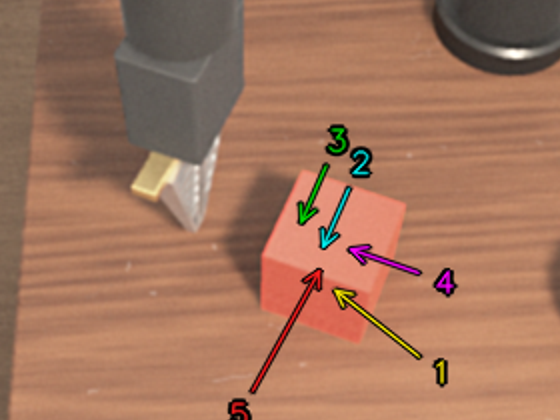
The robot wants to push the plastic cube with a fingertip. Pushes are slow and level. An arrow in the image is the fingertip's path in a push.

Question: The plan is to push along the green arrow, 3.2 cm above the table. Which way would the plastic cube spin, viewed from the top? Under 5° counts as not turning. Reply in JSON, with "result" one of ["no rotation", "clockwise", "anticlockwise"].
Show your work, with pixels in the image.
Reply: The push goes from (326, 165) to (301, 221).
In the image, it goes mostly down.
The center of mass is at (331, 258). Projected to the push's height, it's at (331, 252).
The push's line passes left of the center of mass.
Pushing down, left of the center of mass, turns it counterclockwise.
Answer: {"result": "anticlockwise"}
